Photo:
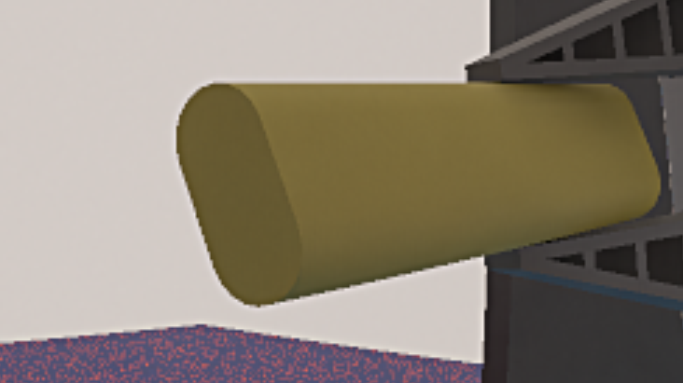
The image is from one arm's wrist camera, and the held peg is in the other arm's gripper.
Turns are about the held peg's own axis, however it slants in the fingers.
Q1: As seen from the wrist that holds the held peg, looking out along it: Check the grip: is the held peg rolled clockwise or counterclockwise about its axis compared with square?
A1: clockwise
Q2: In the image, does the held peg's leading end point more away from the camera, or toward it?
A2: toward
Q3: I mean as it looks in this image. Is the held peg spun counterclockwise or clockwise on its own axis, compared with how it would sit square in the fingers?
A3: counterclockwise
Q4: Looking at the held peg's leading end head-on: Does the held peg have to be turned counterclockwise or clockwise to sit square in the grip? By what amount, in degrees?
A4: clockwise, 18 degrees
